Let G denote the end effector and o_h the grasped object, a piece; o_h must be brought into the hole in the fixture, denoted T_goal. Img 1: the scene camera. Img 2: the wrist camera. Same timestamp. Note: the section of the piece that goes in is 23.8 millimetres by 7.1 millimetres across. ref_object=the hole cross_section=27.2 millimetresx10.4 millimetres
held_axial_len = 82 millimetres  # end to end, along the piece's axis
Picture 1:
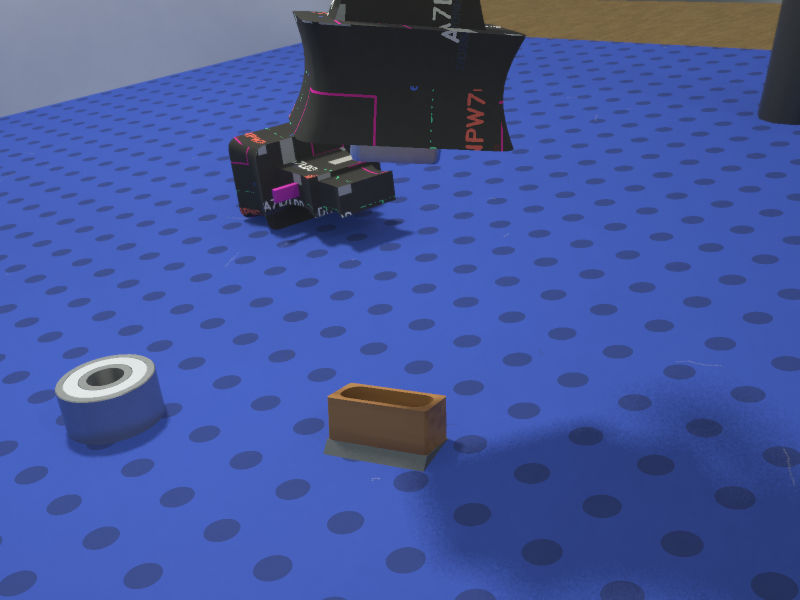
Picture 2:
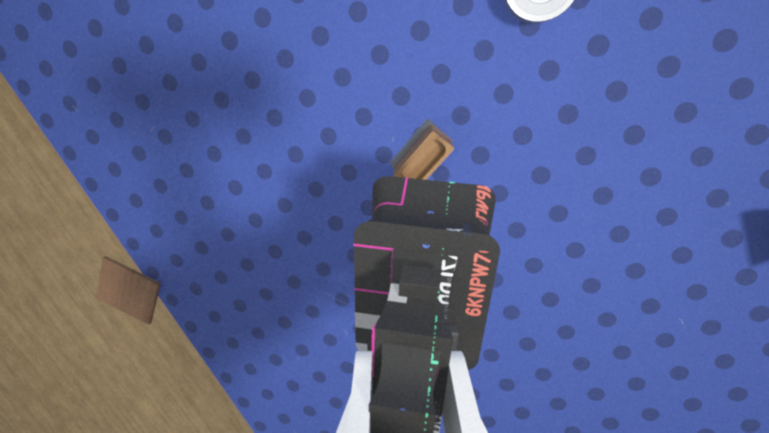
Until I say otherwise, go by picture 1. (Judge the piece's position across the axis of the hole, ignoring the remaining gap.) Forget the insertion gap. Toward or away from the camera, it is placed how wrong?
Too far away from the camera

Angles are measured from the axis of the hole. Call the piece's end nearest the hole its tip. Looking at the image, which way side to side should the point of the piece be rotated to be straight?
Right

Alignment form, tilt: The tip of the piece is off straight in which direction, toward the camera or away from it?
The tip is off straight by 6.3° away from the camera.

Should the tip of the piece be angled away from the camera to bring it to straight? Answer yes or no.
no

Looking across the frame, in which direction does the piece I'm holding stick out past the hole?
To the right.

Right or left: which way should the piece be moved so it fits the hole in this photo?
left

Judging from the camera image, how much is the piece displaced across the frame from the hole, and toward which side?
3.9 mm toward the right
